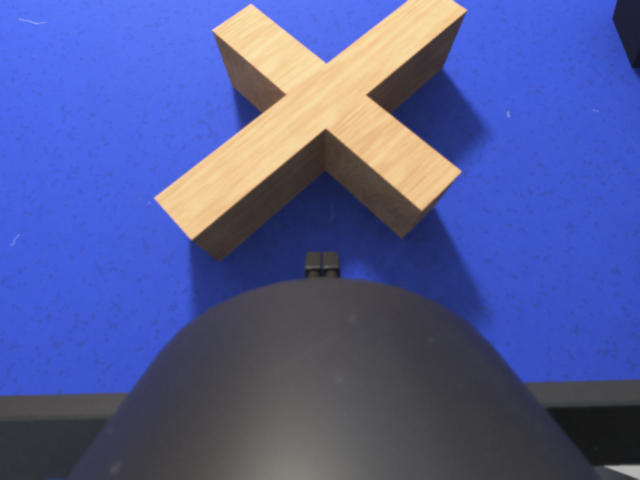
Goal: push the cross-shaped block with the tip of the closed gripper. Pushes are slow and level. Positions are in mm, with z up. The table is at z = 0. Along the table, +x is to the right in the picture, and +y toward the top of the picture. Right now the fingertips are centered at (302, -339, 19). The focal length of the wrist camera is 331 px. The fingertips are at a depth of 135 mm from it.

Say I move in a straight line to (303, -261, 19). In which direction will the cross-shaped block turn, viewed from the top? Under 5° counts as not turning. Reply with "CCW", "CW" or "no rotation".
no rotation

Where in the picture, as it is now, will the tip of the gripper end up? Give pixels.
(324, 110)

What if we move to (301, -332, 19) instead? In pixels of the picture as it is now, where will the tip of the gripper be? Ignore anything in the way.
(320, 254)

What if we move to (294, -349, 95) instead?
(274, 230)
